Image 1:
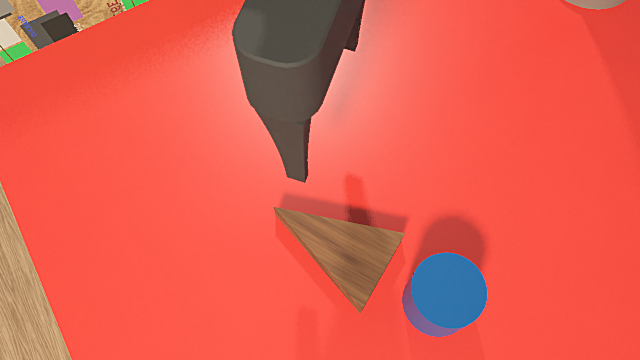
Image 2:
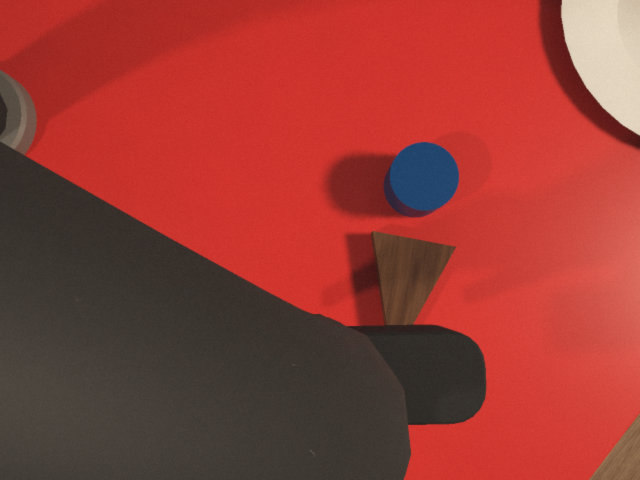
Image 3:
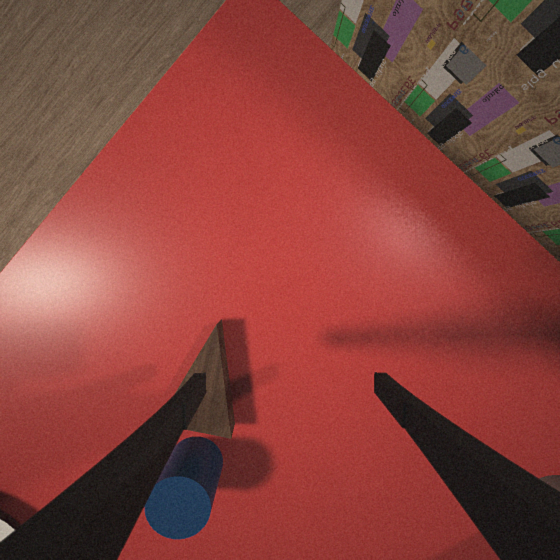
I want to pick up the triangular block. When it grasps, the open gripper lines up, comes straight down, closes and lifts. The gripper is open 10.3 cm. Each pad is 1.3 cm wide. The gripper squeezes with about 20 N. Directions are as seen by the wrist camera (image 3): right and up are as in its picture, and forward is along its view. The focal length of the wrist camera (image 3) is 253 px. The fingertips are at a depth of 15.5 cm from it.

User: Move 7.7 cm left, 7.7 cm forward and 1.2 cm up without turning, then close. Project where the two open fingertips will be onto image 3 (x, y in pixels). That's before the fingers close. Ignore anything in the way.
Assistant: [146, 334] and [259, 334]

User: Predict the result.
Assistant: It's held firmly, and lifts cleanly.
